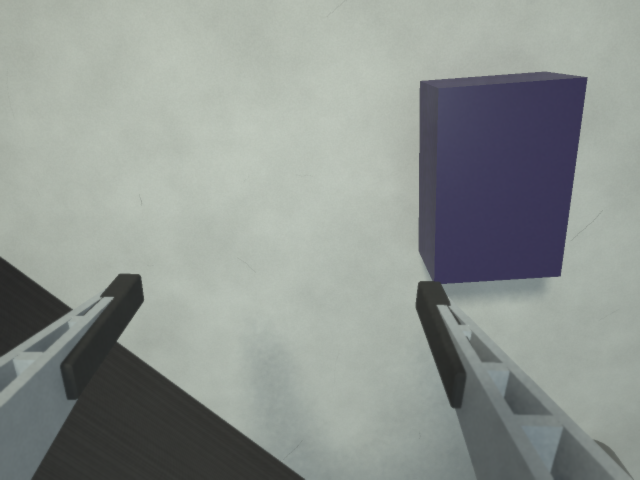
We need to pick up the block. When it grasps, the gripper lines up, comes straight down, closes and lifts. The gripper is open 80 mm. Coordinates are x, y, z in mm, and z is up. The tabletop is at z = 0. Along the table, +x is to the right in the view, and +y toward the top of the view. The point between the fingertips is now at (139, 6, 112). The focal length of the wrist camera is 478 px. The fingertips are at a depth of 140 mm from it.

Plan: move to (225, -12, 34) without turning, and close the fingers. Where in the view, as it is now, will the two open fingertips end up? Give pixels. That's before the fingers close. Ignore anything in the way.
(395, 240) and (568, 244)

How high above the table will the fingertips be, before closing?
34 mm

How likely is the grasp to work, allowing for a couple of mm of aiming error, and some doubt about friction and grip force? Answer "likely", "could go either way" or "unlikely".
likely

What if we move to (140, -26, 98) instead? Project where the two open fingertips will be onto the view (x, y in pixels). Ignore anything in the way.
(173, 350) and (404, 356)
